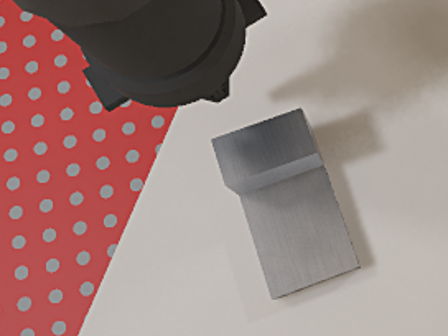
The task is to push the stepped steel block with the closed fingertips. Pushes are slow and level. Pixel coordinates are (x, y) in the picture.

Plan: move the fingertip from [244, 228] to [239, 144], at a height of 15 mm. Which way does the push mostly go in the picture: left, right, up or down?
up

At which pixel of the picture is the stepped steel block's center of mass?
[282, 185]

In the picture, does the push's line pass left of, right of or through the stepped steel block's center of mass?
Left of it

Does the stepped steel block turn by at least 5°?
Yes.
